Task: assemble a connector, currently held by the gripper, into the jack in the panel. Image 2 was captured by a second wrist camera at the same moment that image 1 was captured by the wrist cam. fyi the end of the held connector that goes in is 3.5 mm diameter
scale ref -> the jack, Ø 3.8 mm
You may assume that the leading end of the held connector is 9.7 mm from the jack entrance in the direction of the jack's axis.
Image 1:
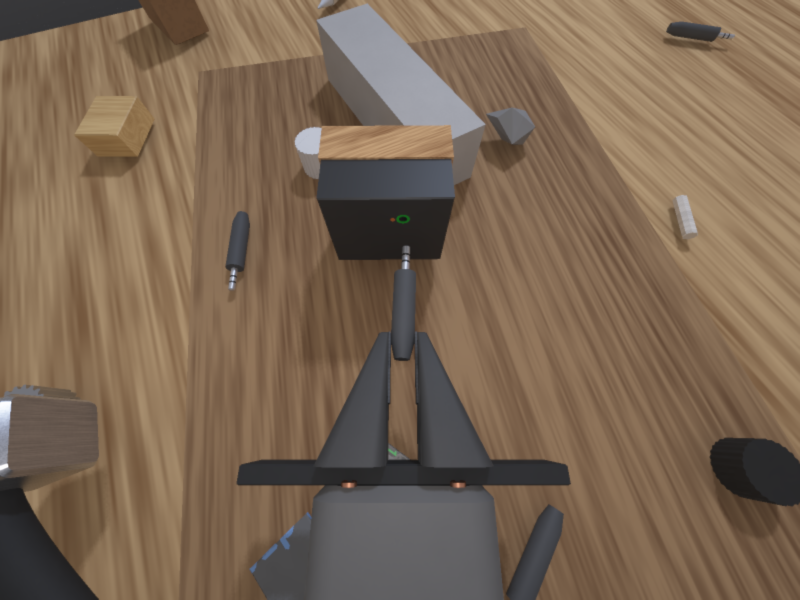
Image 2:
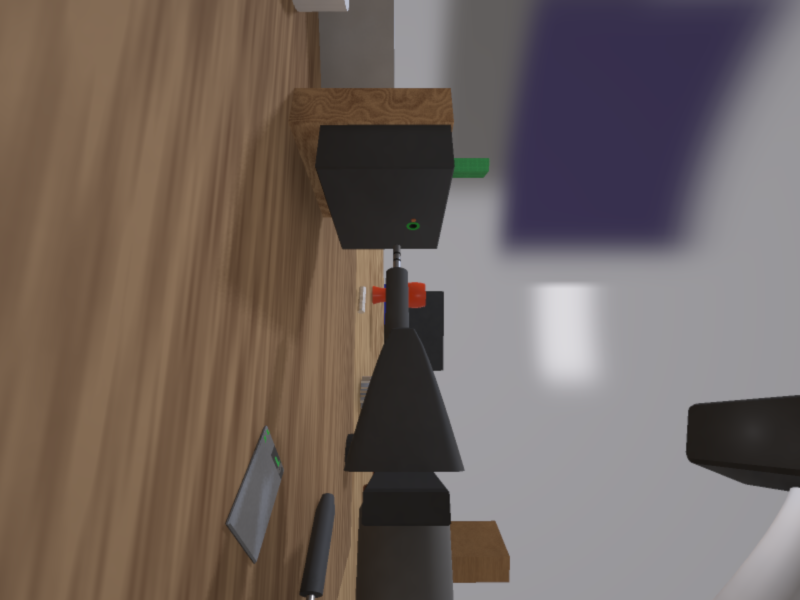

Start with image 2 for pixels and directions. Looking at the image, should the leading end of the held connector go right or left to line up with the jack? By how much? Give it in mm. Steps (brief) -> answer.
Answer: Tip at [396, 245], jack at [413, 226]
Gap along the axis ≈ 9.7 mm
Pushed straight in, it lands at [396, 227]
Its miss has a component of 16.4 px left
Scale that way ≈ 2.14 px/mm
Offset = 16.4 / 2.14 = 7.7 mm
=> right, 7.7 mm

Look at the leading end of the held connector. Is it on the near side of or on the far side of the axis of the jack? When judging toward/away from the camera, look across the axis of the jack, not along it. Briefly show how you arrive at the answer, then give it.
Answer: Image 2: tip at [396, 245], jack at [413, 226]
Image 1: tip at [406, 246], jack at [403, 219]
Let g be the gap along the axis, d the offset away from image 2's camera, and s the offset to the right in image 2
s ≈ -7.6 mm
In image 2 it looks 8.6 mm out along the axis: 0.82 g + 0.57 d + 0.02 s = 8.6
In image 1 it looks 1.2 mm across the axis (right is positive): 1.0 d = 1.2
Solving: g = 9.8 mm, d = 1.2 mm
=> far side

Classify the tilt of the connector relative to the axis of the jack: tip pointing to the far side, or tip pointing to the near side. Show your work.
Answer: If it were straight, the connector would be seen about 59° from end-on
It's seen about 56° from end-on
Its tail end leans 59 - 56 = 3° to the near side, so its tip points to the far side
=> far side

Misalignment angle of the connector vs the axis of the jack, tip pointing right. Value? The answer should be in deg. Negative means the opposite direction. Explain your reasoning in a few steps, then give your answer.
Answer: Tip at [396, 245]
30 mm back along its center line: [396, 306]
If it were straight, that would be at [396, 307]
The difference has a component of 0.2 px right
At about 2.38 px/mm, that's 0.2 / 2.38 = 0.1 mm
Its tail end leans asin(0.1 / 30) = 0° that way
=> 0
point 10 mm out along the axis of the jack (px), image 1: [403, 237]
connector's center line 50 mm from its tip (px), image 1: [402, 354]
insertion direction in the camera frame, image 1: [-0.01, -0.92, 0.38]
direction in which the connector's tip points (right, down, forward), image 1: [0.04, -0.92, 0.38]
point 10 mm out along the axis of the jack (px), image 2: [413, 244]
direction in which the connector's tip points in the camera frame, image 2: [-0.01, -0.91, 0.42]
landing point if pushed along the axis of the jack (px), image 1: [405, 229]
